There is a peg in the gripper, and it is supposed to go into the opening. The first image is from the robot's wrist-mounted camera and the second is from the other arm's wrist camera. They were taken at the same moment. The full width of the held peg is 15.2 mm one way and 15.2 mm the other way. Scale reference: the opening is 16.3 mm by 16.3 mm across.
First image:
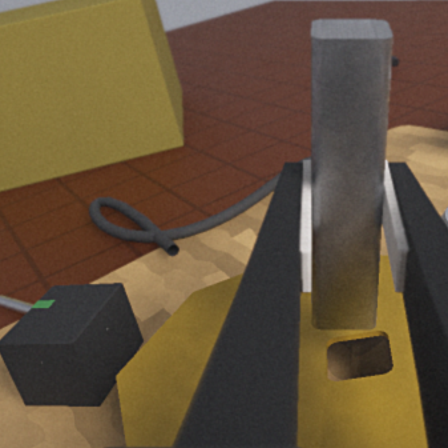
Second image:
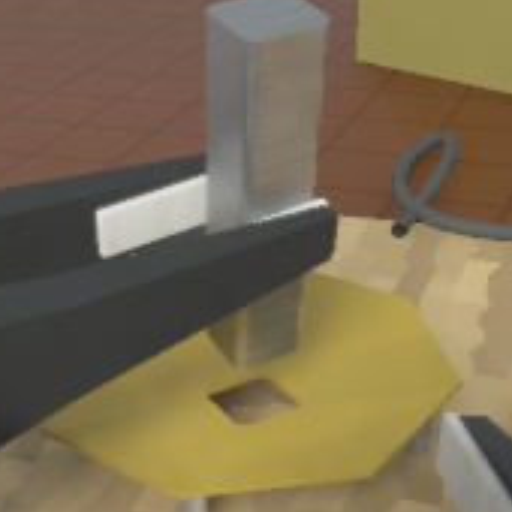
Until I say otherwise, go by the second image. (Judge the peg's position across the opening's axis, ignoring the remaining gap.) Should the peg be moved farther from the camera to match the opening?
No
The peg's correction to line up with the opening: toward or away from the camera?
Toward
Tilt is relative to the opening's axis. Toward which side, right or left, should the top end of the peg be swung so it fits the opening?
left
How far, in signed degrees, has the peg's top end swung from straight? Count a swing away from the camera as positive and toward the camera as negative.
-11°
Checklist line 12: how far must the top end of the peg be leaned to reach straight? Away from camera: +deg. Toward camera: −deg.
11°
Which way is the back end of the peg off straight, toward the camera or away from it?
Toward the camera, by 11°.
